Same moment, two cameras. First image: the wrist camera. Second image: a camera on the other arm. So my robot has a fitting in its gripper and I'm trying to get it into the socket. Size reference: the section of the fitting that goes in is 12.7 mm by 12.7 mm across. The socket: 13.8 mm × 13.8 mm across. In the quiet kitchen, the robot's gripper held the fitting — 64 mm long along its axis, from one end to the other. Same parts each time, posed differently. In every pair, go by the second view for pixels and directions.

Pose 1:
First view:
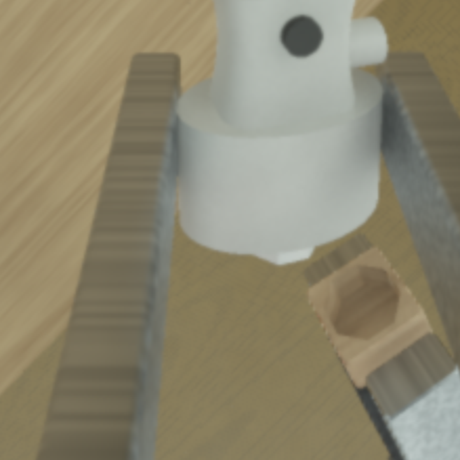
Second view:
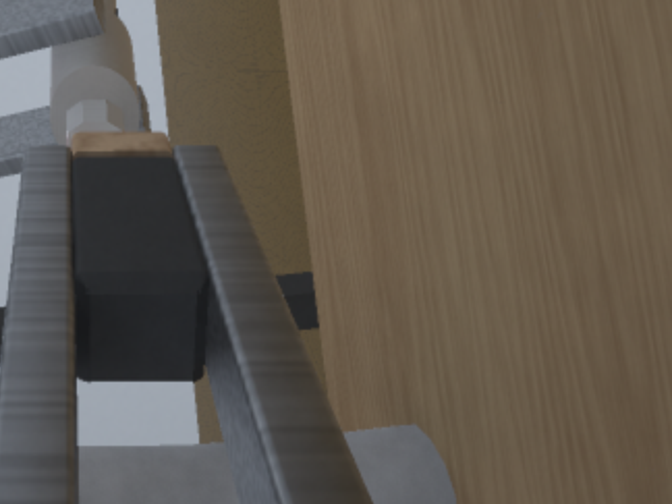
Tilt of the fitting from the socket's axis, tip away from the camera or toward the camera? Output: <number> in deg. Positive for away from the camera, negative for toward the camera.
+23

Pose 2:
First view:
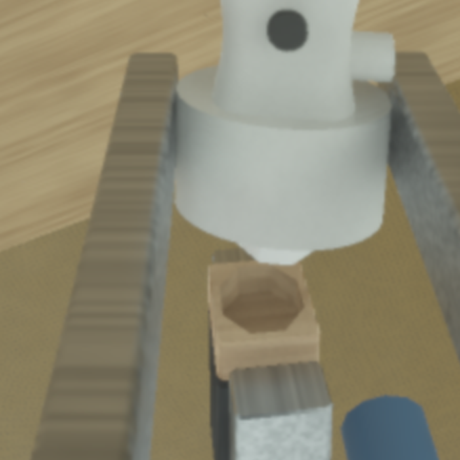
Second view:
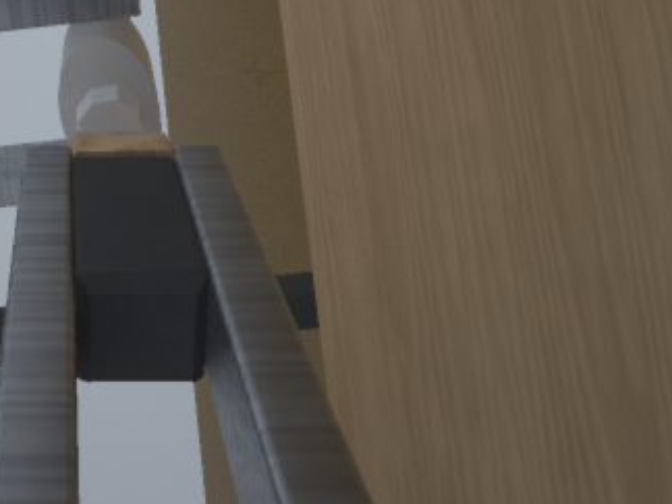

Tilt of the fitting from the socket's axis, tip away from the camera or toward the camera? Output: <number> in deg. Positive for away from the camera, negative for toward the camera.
+2

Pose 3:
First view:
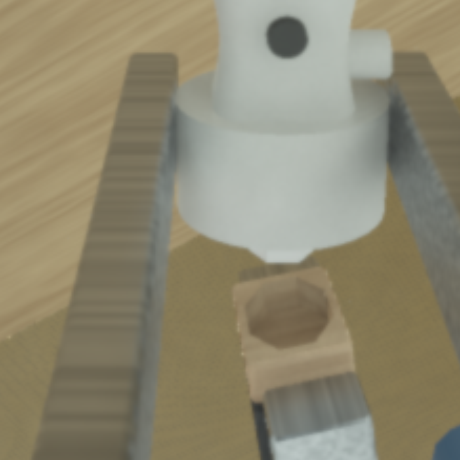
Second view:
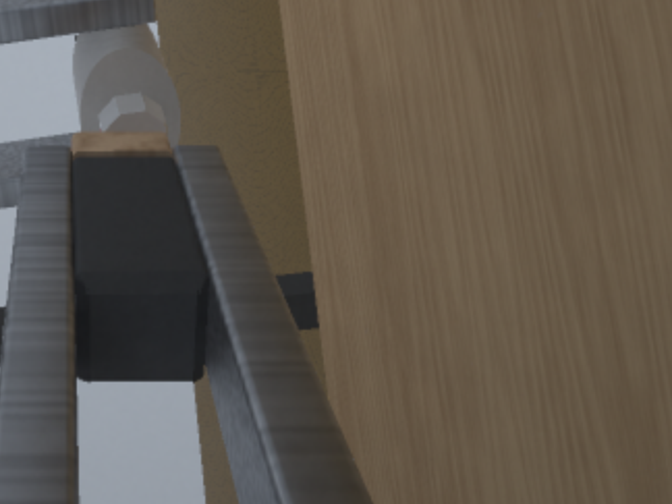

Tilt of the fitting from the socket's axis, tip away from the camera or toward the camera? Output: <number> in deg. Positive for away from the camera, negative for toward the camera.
+8

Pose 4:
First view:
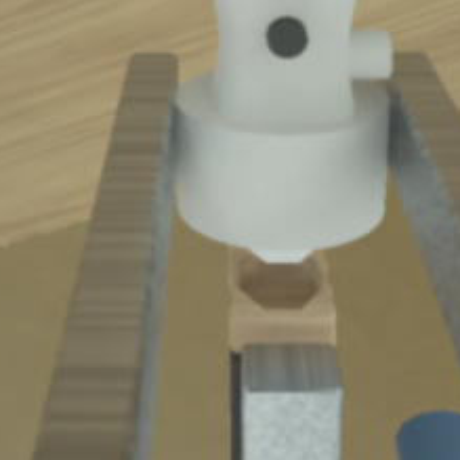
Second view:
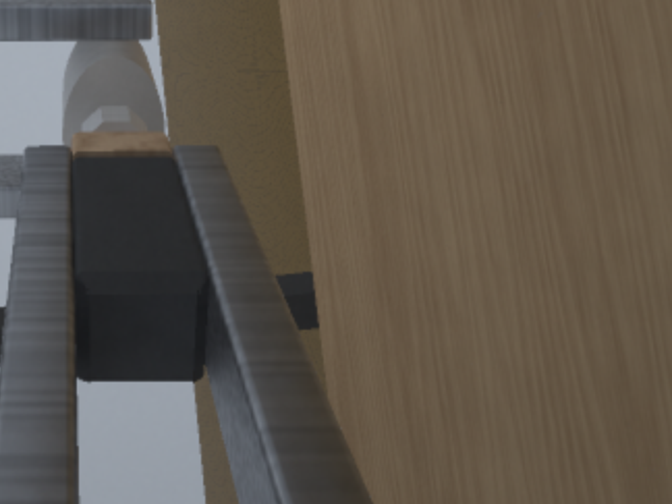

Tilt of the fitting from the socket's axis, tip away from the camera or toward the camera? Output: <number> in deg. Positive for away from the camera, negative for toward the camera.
0

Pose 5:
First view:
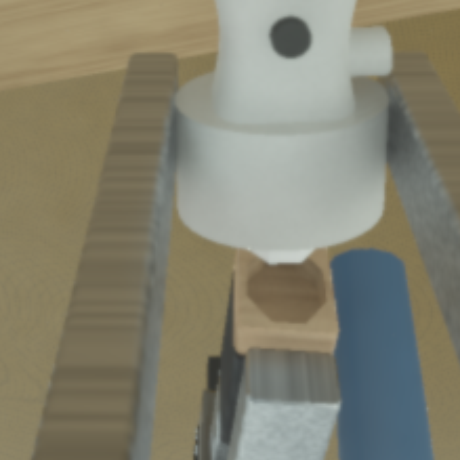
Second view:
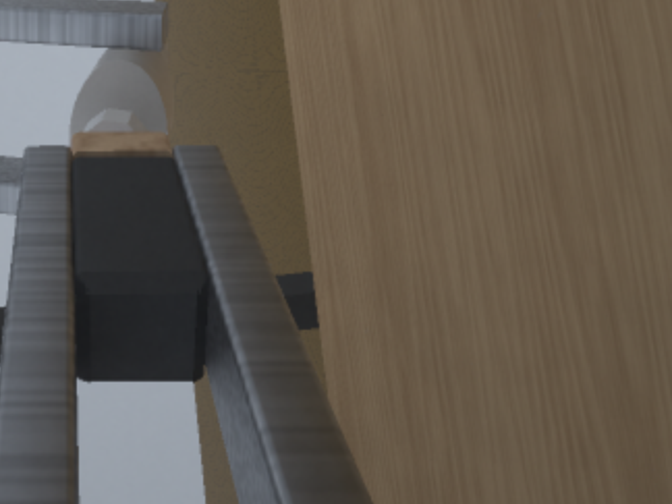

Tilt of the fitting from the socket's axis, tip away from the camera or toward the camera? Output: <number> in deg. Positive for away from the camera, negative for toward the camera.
-7

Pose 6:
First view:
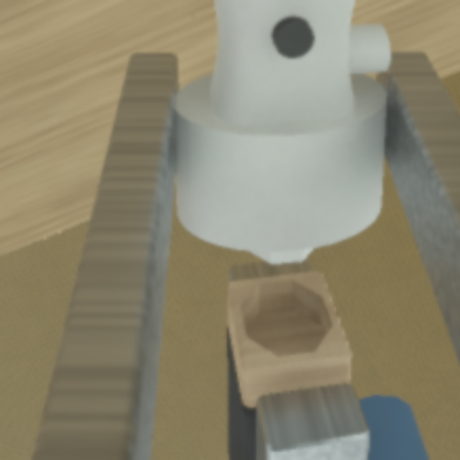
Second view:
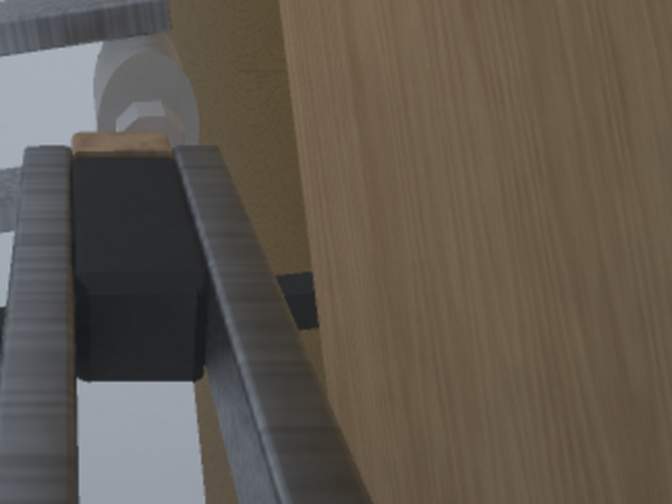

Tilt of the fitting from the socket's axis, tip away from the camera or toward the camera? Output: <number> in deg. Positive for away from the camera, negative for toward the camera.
0
